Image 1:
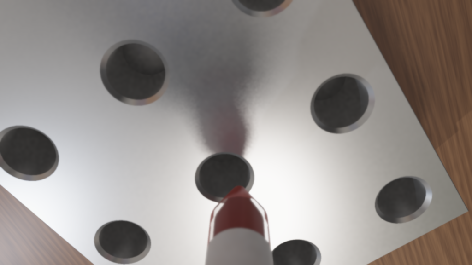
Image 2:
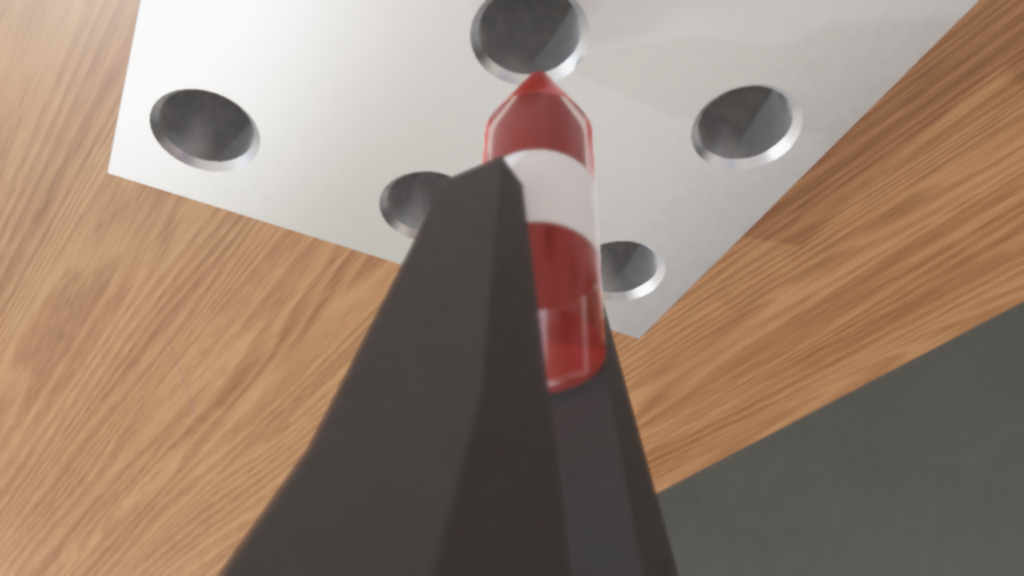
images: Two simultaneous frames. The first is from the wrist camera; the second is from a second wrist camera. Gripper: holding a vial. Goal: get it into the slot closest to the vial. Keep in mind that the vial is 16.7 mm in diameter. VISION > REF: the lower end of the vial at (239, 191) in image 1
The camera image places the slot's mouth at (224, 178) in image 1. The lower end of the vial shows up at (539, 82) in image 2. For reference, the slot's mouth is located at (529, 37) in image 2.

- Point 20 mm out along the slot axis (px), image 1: (226, 215)
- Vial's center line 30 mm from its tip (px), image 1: (239, 258)
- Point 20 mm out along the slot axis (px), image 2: (531, 113)
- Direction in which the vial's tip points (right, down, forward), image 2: [0.03, -0.73, 0.69]
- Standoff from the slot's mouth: 6.7 mm
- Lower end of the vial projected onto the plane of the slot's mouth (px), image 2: (538, 58)
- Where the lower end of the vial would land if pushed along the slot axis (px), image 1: (238, 180)
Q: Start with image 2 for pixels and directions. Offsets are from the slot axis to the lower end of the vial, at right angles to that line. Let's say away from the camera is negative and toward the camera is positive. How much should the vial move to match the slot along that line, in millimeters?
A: +4.2 mm
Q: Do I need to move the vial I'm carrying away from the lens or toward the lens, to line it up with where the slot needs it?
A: I need to move it toward the lens.
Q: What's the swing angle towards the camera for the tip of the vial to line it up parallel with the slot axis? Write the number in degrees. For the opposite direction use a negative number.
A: 3
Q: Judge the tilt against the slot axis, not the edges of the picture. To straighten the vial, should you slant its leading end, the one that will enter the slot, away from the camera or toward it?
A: toward
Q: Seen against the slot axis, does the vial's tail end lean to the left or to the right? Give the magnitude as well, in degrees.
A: Left, 1 deg
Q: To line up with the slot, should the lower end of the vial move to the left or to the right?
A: Left
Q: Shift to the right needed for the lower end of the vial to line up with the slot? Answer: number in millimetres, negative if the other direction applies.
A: -1.3
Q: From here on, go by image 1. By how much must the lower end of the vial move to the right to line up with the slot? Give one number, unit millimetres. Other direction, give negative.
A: -4.3
